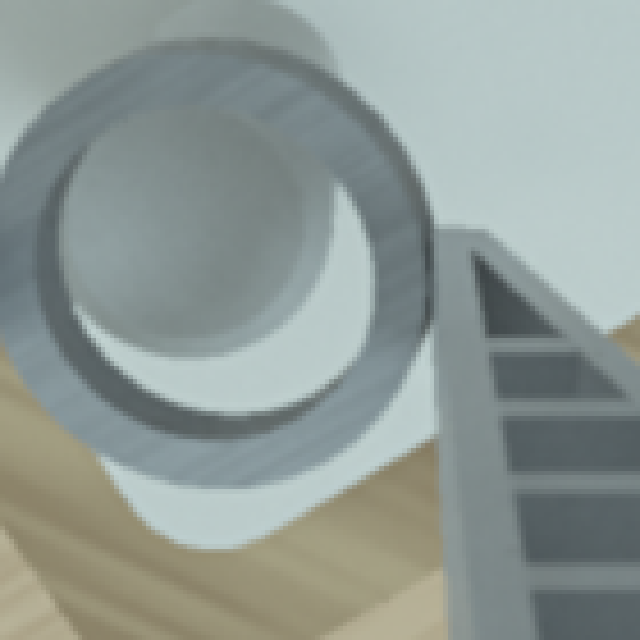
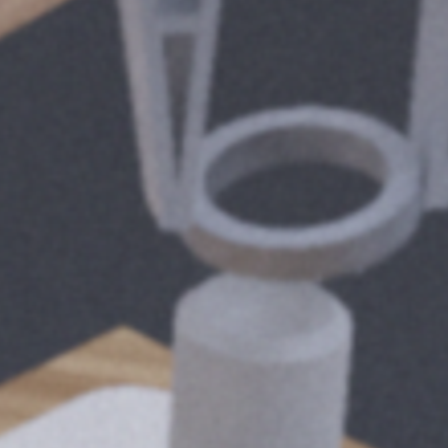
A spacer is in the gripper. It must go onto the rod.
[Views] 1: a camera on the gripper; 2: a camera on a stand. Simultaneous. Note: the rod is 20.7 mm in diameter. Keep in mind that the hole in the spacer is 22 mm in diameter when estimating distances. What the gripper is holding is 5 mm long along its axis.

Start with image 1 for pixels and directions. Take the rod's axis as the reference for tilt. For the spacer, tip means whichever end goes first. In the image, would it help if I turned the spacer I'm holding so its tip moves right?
No
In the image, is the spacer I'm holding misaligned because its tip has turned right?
Yes
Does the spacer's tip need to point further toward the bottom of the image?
Yes
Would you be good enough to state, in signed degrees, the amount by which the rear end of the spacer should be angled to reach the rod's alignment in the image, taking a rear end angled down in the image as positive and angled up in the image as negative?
-4°
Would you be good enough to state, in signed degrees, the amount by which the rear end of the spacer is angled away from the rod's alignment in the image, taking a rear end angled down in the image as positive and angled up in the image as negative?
+4°
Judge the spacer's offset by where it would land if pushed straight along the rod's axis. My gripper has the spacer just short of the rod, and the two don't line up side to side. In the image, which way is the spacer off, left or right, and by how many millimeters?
Right, 3 mm
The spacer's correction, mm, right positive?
-3 mm
